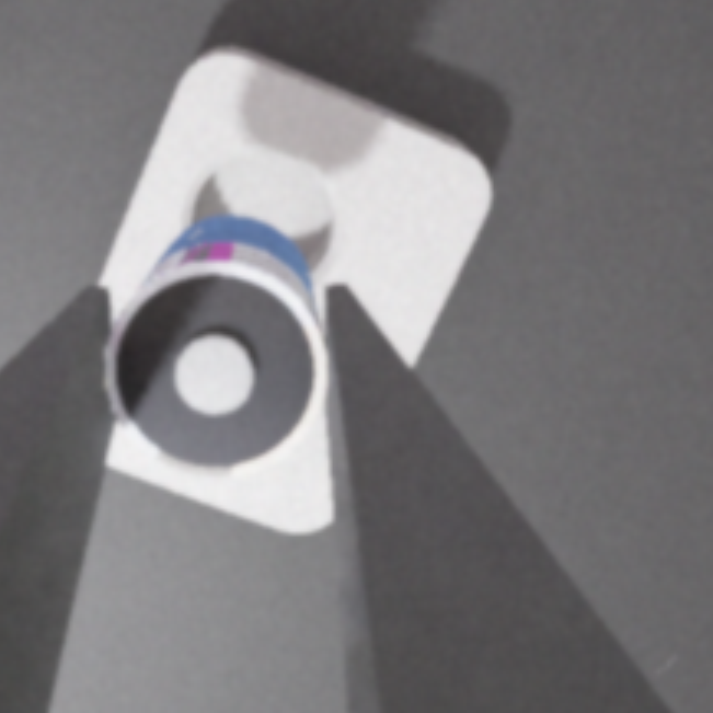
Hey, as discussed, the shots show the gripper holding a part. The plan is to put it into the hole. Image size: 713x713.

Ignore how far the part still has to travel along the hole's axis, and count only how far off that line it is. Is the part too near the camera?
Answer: No
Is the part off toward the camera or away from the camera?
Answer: away from the camera
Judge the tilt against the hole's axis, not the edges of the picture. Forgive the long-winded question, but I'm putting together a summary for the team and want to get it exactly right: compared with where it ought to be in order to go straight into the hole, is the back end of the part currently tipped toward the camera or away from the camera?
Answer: Toward
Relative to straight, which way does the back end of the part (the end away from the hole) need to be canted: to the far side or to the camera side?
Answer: Far side
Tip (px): (232, 294)
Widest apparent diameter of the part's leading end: 161 px
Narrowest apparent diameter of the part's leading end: 157 px
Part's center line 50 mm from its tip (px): (214, 373)
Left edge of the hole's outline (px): (190, 219)
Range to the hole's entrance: 20.2 cm
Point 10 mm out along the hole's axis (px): (262, 239)
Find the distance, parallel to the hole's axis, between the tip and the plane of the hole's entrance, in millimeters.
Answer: Can't tell exactly from nearly end-on: roughly 28 to 50 mm. A side view would settle it.
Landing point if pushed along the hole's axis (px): (238, 242)
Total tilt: 8 deg
